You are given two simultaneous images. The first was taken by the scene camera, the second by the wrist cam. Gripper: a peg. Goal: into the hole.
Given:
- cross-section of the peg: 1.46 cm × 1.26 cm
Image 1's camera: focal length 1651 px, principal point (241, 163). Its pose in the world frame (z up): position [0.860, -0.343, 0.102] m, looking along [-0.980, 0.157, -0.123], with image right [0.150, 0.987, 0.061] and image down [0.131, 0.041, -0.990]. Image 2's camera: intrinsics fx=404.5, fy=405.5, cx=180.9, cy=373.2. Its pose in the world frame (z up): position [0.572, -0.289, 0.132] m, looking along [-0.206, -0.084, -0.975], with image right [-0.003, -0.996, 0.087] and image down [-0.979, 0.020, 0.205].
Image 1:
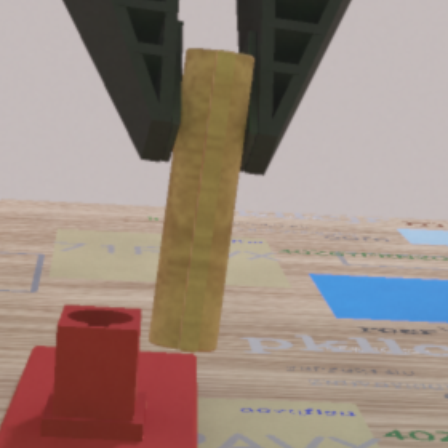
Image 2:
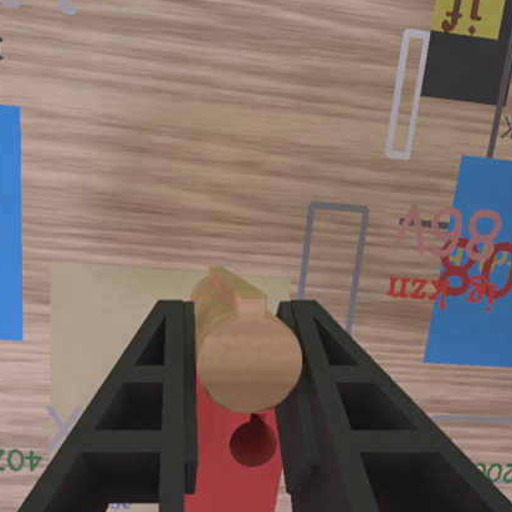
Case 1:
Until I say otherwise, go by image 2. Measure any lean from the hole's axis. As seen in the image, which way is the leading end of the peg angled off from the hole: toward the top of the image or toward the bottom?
top
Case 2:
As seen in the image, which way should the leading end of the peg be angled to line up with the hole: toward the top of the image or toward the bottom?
bottom
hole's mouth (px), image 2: (253, 444)
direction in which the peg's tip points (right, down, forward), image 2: [0.00, -0.31, 0.95]
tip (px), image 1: (182, 346)
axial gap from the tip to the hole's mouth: 3.7 mm
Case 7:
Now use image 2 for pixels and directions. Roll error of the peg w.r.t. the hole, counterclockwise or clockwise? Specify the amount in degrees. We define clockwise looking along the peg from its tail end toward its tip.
7° counterclockwise
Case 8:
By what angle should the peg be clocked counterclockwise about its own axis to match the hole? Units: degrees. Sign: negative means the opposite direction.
-7
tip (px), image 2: (214, 301)
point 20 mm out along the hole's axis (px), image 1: (105, 220)
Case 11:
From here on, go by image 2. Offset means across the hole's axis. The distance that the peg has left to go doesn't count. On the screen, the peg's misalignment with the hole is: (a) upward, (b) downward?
(a) upward
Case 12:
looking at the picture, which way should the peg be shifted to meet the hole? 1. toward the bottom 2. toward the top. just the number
1
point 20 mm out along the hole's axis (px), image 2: (276, 476)
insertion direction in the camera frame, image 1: [-0.06, 0.99, 0.12]
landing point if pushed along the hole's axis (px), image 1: (181, 366)
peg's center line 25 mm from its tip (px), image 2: (225, 320)
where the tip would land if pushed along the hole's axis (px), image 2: (212, 300)
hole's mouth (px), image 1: (100, 316)
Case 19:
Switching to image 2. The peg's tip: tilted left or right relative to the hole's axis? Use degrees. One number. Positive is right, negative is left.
5
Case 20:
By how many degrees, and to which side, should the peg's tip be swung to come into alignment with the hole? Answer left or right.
5 degrees, left
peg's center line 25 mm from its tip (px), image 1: (199, 210)
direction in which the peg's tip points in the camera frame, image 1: [-0.13, 0.99, 0.00]
